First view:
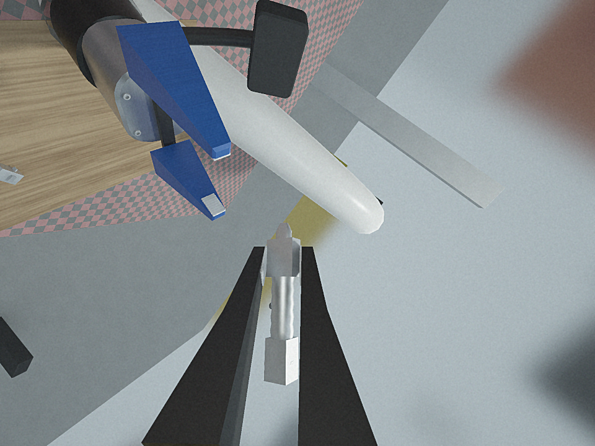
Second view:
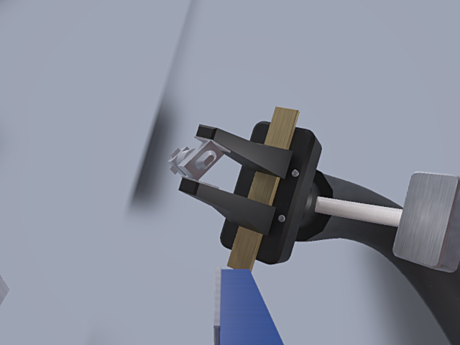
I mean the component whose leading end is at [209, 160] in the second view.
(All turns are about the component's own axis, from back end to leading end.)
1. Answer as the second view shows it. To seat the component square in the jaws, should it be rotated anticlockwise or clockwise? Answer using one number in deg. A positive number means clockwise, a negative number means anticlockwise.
-28

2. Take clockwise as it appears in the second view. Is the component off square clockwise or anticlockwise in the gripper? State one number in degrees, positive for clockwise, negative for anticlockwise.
28

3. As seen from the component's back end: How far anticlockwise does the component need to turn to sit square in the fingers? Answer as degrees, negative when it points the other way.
-28

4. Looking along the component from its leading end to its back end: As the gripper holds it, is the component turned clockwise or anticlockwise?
clockwise
